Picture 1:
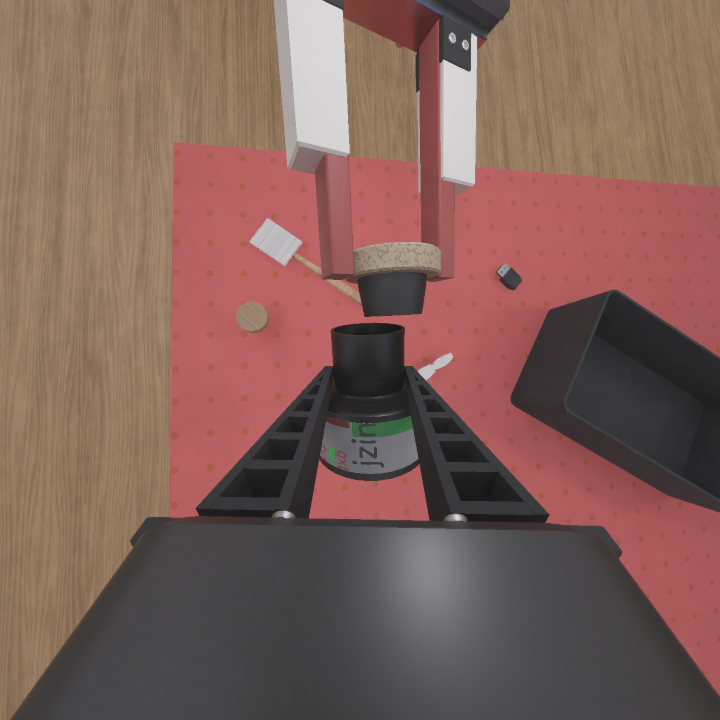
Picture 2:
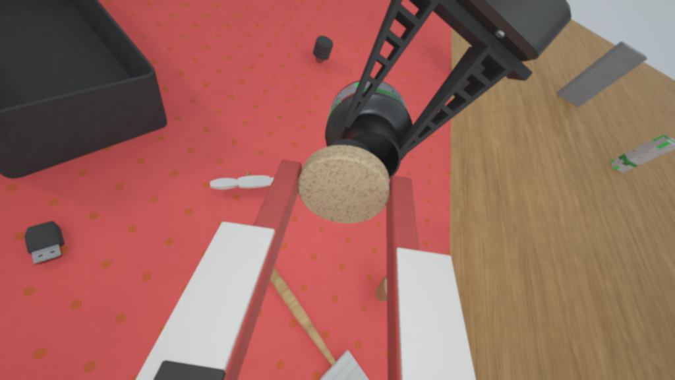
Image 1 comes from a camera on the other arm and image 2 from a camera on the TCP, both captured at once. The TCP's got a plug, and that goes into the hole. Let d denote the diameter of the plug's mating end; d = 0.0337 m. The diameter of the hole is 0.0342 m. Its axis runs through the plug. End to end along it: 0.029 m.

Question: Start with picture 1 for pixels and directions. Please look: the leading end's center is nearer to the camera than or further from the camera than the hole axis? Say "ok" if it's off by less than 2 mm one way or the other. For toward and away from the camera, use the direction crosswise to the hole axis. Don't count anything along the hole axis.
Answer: further
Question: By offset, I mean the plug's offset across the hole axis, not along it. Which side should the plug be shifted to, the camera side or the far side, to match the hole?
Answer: The camera side, 5.3 mm.
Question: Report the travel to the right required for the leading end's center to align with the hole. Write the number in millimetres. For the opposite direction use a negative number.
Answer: -12.8
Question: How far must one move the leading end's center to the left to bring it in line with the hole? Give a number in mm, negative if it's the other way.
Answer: +12.8
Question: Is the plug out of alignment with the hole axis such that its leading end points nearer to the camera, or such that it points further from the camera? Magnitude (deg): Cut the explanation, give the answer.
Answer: 8 degrees nearer
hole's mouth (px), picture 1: [367, 328]
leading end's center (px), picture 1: [392, 315]
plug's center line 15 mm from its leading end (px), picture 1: [391, 285]
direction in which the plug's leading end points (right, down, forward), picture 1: [0.05, 0.99, 0.15]
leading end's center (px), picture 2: [348, 160]
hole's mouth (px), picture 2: [370, 160]
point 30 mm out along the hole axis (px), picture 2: [372, 190]
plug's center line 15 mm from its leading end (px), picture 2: [345, 176]
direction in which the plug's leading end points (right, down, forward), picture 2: [0.11, -0.68, 0.73]
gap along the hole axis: 5.4 mm
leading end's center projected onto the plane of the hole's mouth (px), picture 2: [348, 155]
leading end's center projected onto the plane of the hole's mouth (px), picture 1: [392, 325]
